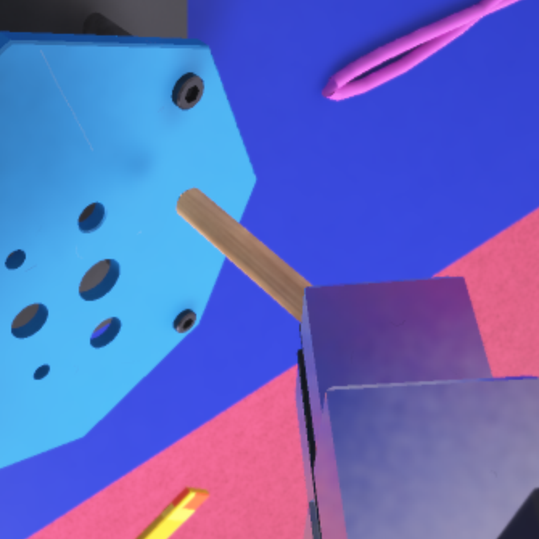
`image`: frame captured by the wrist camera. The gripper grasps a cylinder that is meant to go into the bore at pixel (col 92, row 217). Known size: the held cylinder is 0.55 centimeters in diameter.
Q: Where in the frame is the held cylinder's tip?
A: [185, 199]
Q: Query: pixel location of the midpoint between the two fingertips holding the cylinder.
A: [368, 333]
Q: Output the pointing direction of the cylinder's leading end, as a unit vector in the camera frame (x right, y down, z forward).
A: [-0.59, -0.63, 0.50]
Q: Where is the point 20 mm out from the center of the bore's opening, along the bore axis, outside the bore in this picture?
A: [164, 282]
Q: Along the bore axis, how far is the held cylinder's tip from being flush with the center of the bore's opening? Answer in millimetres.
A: 8.7 mm
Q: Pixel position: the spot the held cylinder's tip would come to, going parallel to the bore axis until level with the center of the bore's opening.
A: [154, 174]
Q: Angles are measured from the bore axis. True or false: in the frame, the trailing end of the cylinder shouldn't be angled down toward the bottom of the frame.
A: True
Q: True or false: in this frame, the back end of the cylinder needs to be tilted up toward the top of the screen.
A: True
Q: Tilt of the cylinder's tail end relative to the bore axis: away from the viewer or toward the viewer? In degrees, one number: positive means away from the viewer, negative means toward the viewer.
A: -1
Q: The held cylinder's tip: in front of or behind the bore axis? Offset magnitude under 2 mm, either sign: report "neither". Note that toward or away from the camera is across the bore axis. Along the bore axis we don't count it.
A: behind
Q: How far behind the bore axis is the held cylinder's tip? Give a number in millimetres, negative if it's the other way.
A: 5.8
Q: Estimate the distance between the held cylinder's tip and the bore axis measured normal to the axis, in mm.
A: 14.1
